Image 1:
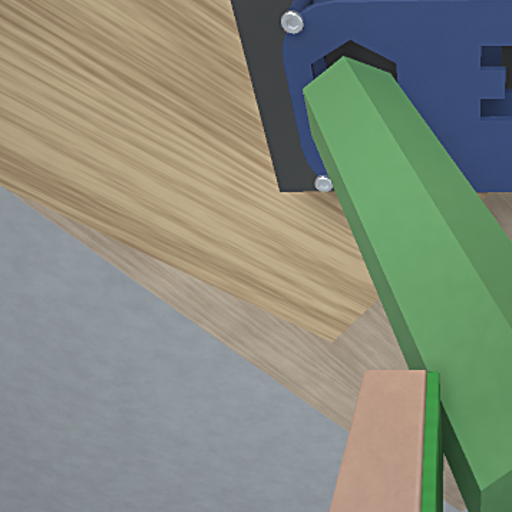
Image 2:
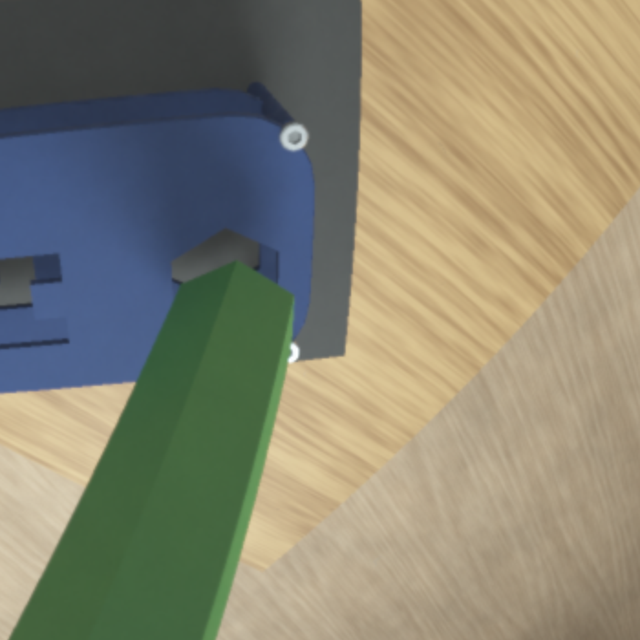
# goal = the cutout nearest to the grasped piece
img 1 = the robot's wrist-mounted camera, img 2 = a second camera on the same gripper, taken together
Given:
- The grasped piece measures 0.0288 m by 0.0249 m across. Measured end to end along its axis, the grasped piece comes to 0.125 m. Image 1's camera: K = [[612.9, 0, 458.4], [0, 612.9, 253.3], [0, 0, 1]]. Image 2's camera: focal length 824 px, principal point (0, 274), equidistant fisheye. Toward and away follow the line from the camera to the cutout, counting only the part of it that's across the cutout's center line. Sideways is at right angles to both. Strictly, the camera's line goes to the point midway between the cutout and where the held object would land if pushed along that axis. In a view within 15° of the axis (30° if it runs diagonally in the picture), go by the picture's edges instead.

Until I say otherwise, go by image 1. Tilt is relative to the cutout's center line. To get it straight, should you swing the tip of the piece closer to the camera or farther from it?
closer
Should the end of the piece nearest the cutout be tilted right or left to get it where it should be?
right
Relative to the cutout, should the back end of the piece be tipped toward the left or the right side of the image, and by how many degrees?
Toward the left side, 19 degrees
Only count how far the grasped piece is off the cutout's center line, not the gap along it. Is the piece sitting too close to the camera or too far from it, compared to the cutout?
Too close
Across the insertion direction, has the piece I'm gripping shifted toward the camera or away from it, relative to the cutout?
It has shifted toward the camera.
